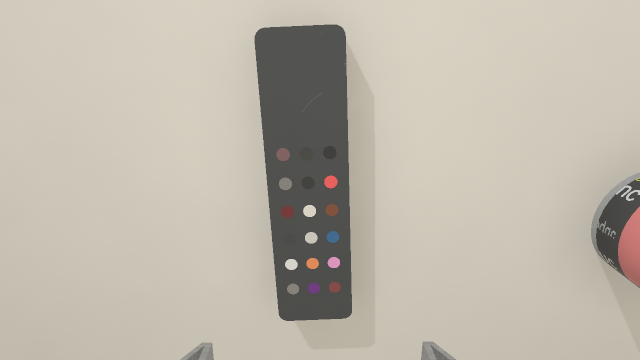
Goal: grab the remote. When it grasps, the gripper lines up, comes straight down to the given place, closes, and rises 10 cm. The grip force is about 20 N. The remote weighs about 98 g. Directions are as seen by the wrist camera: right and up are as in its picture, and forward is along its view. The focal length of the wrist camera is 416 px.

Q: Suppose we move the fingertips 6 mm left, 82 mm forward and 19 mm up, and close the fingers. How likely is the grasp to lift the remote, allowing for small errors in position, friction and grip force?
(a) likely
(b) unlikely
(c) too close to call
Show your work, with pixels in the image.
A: Open fingertips: (241, 256) and (375, 256)
Their height above the table: 21 mm
Way in: clear.
Between the pads: nothing. They close 3 mm short of it.
Answer: b

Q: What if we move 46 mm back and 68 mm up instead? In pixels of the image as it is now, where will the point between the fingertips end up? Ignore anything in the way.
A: (316, 152)

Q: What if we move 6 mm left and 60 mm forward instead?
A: (306, 302)

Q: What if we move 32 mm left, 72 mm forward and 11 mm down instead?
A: (258, 316)
